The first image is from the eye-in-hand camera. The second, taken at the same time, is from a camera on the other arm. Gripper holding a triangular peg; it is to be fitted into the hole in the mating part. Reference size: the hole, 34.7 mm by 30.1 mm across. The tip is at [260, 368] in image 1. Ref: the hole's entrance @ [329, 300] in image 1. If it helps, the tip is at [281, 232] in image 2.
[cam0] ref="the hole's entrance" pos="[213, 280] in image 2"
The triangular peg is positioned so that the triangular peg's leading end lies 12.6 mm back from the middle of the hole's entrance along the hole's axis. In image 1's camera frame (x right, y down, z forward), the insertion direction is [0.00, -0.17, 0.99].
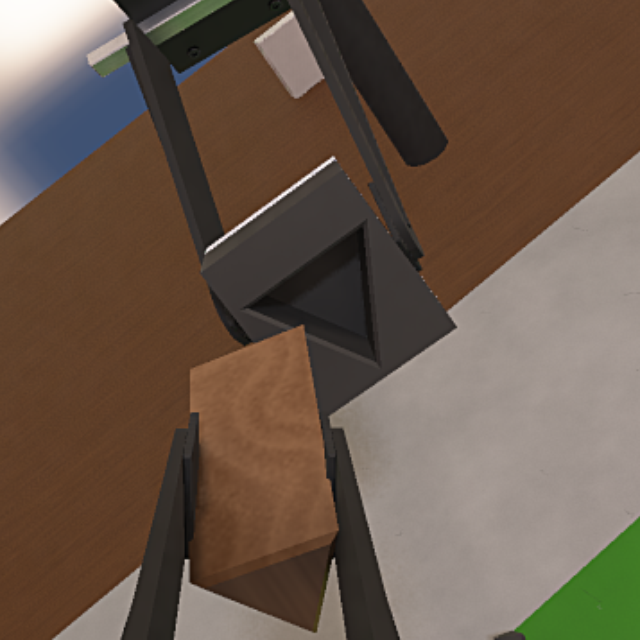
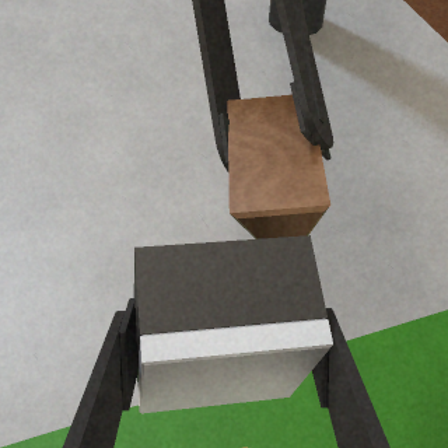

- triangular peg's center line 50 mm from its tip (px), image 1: [278, 550]
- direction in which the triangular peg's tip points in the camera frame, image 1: [-0.06, -0.50, 0.86]
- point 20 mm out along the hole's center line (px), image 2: [205, 213]
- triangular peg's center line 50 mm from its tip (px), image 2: [271, 127]
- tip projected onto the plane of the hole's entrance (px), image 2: [289, 274]
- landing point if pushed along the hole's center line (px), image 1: [260, 349]
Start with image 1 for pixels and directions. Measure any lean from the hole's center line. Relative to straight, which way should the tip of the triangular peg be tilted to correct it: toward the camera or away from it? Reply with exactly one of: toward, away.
away
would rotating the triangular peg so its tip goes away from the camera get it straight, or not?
yes
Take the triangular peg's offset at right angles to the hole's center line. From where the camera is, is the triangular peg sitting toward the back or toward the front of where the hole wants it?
back
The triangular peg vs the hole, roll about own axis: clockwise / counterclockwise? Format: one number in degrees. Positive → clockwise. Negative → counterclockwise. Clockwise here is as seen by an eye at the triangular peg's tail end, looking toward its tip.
12
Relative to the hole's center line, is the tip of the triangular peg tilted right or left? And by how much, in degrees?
left, 1°
